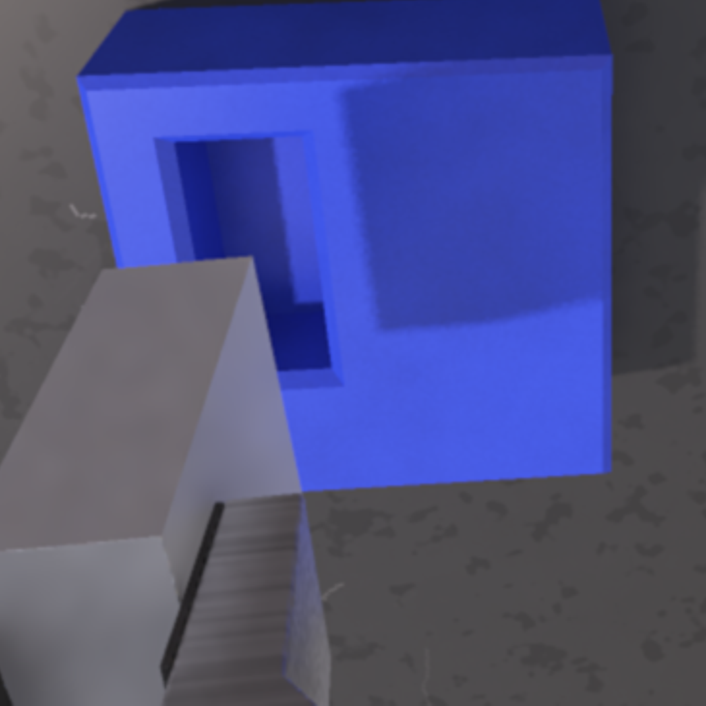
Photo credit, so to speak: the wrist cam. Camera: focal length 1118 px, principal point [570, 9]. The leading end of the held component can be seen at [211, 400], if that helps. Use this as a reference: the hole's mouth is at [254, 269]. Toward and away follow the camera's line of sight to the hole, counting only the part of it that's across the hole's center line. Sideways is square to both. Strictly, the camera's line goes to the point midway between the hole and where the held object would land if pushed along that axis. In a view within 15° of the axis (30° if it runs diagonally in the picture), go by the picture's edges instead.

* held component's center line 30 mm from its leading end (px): [139, 625]
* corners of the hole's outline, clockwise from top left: [170, 149], [300, 143], [330, 377], [213, 383]
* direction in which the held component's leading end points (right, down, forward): [-0.06, -0.40, 0.91]
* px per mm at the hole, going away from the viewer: 5.6
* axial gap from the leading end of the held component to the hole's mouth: 30.4 mm
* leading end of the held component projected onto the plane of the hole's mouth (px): [259, 250]
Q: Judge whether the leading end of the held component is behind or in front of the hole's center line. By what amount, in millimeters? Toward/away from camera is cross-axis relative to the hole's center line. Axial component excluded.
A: in front, 3.5 mm
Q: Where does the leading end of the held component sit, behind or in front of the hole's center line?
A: in front
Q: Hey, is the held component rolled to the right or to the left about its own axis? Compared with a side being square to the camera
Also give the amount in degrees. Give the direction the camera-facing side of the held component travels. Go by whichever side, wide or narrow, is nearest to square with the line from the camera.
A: left, 24°
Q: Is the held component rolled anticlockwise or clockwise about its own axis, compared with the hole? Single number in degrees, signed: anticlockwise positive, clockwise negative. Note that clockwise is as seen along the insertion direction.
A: 3
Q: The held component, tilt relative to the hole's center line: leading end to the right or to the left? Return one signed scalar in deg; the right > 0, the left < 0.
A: 0
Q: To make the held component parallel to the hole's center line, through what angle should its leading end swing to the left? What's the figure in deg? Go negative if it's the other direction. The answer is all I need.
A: 0
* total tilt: 0°
